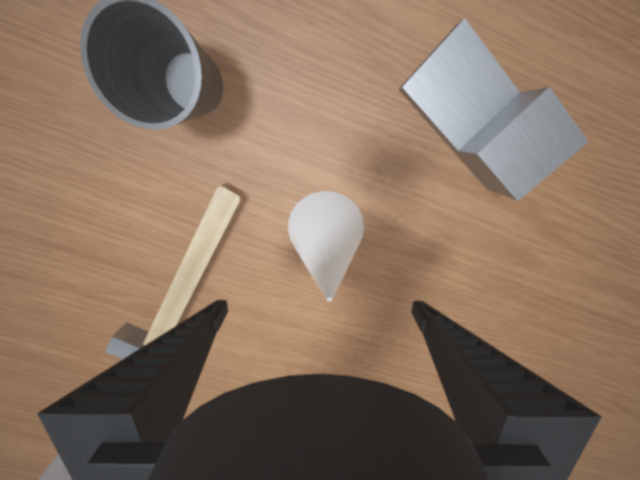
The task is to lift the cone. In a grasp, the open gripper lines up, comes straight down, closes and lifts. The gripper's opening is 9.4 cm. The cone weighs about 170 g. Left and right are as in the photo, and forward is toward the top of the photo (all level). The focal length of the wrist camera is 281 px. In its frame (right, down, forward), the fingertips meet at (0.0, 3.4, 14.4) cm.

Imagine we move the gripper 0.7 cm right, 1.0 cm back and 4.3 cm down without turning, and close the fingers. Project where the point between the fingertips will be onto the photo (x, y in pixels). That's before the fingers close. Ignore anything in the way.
(330, 280)

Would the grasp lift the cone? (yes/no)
yes
